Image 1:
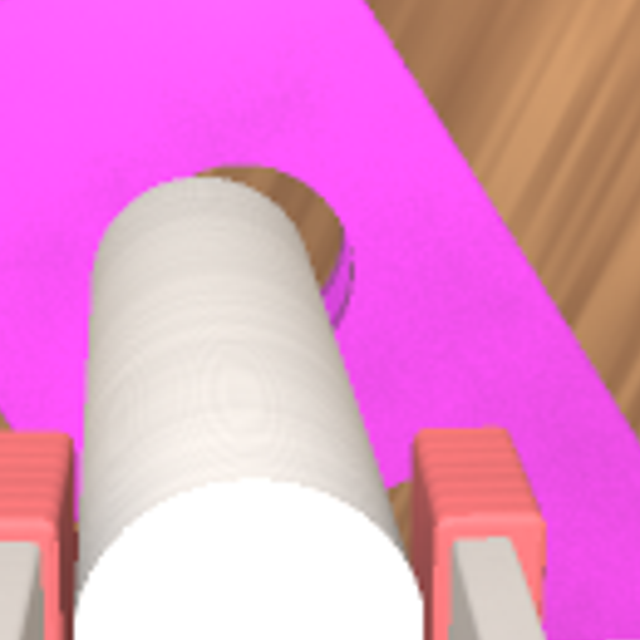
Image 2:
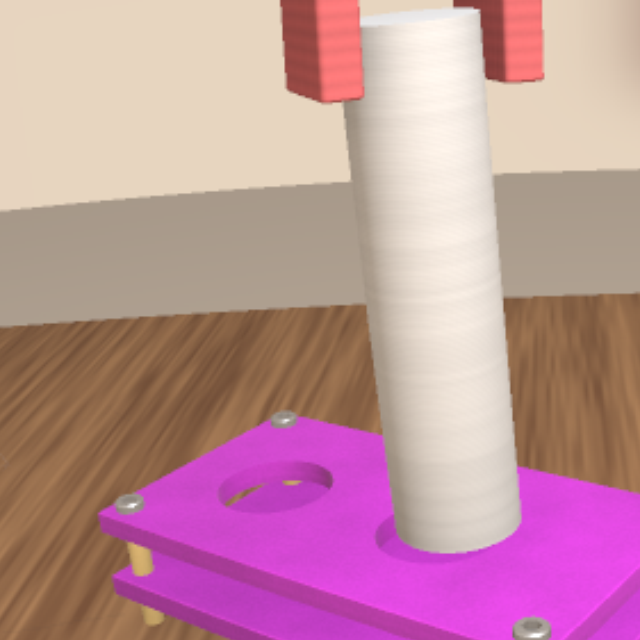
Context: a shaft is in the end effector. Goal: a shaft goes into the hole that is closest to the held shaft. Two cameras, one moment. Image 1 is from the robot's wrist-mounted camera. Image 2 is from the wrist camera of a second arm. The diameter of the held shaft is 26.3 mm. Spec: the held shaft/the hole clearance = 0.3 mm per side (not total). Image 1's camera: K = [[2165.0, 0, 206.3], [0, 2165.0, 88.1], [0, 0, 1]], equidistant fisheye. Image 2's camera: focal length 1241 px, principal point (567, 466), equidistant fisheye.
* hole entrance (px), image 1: (241, 273)
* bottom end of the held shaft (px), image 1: (201, 284)
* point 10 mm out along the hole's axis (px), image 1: (243, 296)
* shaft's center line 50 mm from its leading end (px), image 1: (219, 417)
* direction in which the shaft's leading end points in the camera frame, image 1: [-0.04, -0.17, 0.98]
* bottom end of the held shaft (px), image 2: (458, 521)
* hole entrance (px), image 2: (439, 531)
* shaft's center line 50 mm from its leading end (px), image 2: (433, 292)
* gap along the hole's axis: 0.6 mm
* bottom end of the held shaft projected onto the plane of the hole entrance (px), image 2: (458, 523)
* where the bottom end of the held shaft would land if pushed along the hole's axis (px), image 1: (201, 283)

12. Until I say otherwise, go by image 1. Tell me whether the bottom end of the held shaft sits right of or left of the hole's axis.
left

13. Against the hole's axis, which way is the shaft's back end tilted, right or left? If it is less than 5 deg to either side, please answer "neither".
neither

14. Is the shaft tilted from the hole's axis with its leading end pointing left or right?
left

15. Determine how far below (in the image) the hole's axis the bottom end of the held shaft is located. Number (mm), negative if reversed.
1.1

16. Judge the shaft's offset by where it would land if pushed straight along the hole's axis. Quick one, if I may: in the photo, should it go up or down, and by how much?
Up, 1.1 mm

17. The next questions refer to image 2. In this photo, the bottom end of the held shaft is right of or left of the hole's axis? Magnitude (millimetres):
right, 4.1 mm

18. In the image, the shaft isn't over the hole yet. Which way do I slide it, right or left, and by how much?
Left, 4.1 mm
